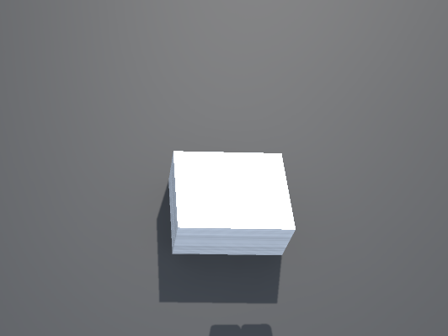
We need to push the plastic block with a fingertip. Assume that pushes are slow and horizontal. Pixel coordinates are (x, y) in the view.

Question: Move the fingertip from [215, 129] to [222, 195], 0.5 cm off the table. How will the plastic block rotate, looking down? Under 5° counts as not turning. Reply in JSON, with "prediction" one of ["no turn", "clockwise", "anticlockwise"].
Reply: {"prediction": "no turn"}
